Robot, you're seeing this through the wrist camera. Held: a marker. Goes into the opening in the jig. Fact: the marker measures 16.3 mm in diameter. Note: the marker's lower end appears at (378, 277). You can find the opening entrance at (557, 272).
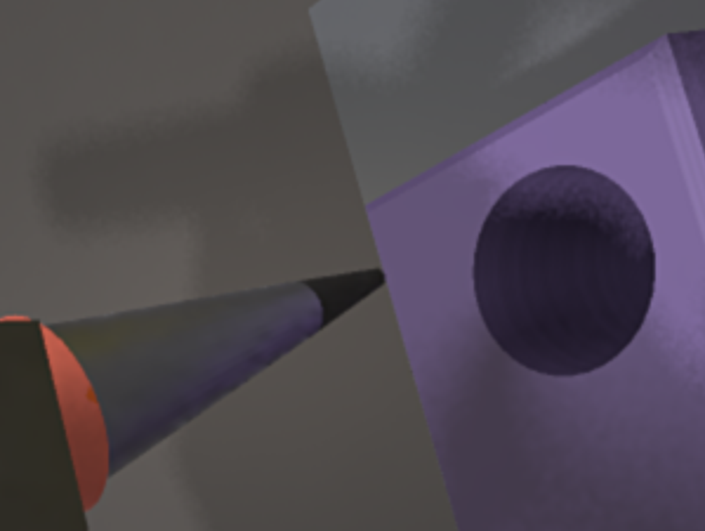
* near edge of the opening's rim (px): (655, 257)
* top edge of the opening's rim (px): (546, 167)
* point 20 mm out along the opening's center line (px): (372, 304)
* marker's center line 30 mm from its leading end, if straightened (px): (70, 327)
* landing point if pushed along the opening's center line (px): (535, 251)
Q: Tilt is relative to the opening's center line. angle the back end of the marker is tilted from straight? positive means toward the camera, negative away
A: +3°
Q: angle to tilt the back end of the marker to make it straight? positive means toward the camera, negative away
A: -3°
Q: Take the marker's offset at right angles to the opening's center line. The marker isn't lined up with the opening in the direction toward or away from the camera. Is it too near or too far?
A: Too far
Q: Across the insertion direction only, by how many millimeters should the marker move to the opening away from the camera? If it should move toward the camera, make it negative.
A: -2 mm
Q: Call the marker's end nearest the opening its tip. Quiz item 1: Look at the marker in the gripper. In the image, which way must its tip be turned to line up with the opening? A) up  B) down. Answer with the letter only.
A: B
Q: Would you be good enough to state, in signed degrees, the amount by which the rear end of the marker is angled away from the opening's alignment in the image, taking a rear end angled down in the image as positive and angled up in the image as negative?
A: +10°
